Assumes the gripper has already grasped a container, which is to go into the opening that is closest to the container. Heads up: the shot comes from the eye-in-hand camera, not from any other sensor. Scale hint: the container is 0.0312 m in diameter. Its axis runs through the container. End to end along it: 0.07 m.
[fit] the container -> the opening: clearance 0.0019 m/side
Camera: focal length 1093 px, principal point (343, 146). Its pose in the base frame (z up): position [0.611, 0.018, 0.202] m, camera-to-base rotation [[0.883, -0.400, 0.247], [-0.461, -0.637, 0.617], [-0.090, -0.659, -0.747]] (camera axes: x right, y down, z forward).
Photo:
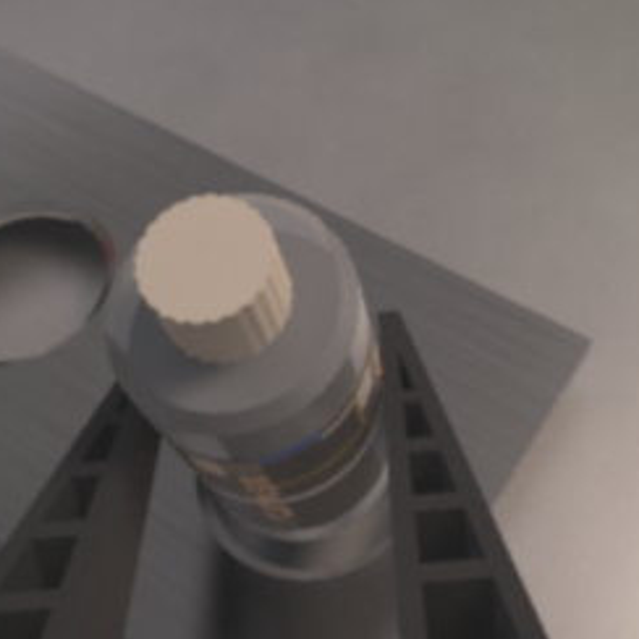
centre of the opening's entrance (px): (311, 461)
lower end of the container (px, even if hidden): (302, 444)
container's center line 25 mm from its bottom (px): (276, 393)
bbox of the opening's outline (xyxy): [207, 368, 415, 566]
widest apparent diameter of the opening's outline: 211 px
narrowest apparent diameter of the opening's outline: 194 px
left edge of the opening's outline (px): (208, 490)
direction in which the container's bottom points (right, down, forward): [0.12, 0.52, 0.84]
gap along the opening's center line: 4.7 mm
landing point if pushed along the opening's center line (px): (305, 457)
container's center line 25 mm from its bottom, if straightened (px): (282, 366)
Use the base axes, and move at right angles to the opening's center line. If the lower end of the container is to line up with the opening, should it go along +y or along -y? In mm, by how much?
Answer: 1.1 mm -y
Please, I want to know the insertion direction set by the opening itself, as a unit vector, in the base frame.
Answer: [0.00, 0.00, -1.00]
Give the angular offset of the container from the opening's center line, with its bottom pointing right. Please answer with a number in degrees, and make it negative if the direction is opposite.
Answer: 4
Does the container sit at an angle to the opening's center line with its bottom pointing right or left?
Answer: right
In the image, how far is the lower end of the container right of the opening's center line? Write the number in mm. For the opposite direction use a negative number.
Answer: -0.6
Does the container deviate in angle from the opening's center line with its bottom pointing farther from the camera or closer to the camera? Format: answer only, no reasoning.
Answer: farther
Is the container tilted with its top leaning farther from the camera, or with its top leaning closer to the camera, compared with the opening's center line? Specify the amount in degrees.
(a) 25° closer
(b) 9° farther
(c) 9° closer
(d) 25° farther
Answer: c
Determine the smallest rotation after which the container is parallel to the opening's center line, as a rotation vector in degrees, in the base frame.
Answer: [-8, 6, 0]
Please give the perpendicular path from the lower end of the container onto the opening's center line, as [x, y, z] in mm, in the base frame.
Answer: [0.4, -1.1, 0.0]
